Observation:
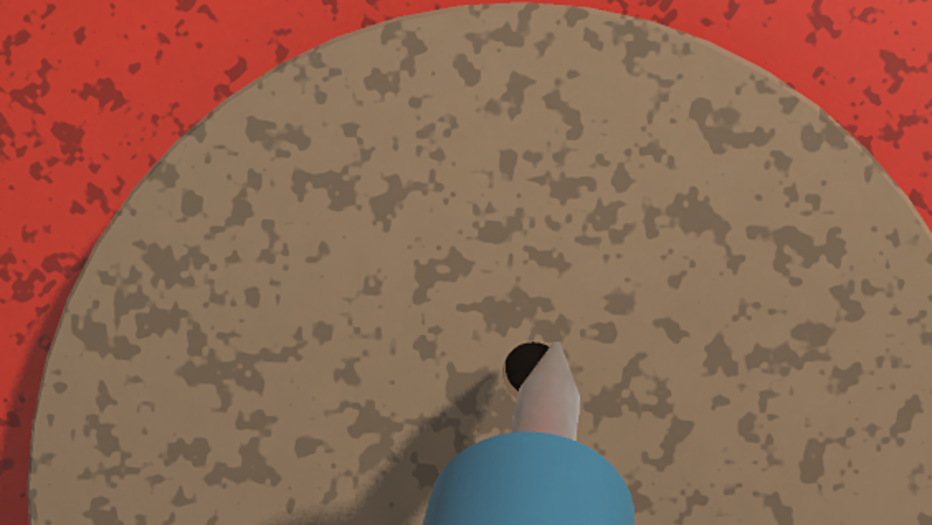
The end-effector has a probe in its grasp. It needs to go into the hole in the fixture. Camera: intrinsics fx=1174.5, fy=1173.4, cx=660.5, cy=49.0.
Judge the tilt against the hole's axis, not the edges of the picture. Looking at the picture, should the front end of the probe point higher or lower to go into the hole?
lower

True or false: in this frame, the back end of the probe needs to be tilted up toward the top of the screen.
True

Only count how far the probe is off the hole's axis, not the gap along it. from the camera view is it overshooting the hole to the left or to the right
to the right

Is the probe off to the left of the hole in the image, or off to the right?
It's off to the right.

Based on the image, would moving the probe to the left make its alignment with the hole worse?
No

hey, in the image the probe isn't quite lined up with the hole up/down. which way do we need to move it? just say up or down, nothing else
down

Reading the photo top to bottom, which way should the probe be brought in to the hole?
Toward the bottom
